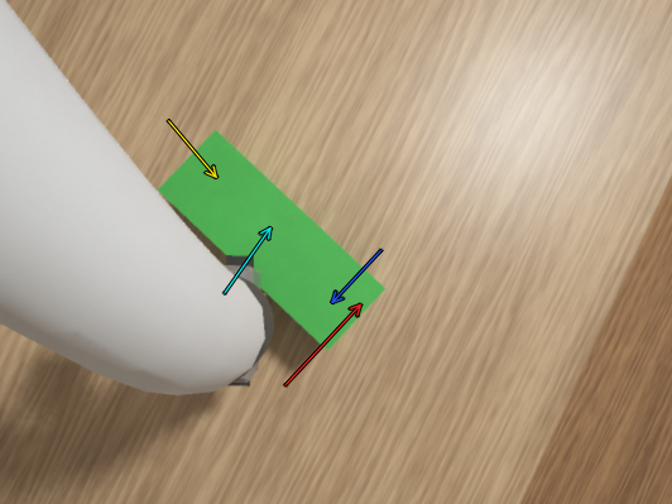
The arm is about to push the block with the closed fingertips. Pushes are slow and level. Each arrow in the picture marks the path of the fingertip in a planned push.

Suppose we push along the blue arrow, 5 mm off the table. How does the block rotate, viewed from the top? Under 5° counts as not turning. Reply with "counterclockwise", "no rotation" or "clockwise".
clockwise
